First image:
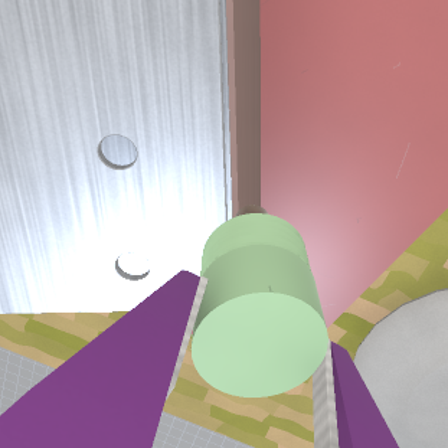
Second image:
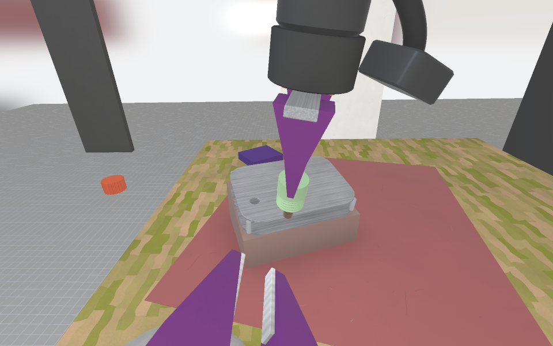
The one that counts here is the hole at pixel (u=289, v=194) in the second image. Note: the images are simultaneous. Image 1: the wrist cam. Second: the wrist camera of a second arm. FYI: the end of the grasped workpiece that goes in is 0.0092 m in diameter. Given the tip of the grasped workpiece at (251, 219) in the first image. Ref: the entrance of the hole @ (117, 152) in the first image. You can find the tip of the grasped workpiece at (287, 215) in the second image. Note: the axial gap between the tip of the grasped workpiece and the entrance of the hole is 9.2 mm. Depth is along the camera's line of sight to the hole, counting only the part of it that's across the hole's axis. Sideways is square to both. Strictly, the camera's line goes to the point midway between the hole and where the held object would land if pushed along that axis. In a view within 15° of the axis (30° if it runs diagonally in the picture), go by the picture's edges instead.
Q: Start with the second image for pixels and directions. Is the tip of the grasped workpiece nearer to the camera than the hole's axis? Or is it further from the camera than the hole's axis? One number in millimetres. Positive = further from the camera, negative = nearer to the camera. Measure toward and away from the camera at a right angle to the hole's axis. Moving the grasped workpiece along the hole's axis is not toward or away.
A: -39

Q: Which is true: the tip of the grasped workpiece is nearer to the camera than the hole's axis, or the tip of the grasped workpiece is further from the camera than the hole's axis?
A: nearer
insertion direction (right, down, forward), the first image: [-0.06, -0.40, 0.92]
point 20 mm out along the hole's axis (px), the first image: (92, 188)
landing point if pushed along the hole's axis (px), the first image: (252, 201)

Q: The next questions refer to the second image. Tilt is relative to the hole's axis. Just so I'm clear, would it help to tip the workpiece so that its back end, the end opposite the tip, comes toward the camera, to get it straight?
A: No

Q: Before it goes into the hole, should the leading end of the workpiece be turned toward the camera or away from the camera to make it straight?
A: toward
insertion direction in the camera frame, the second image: [-0.05, 0.79, 0.61]
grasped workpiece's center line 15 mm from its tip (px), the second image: (289, 203)
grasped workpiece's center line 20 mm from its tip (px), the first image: (255, 265)
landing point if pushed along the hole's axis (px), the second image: (287, 222)
